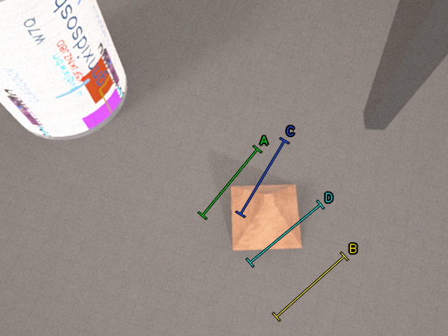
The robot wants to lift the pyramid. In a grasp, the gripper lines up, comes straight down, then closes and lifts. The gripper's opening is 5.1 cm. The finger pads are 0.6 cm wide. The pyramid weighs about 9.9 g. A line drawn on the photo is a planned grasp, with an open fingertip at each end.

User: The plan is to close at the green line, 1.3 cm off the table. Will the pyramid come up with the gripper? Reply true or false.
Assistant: false
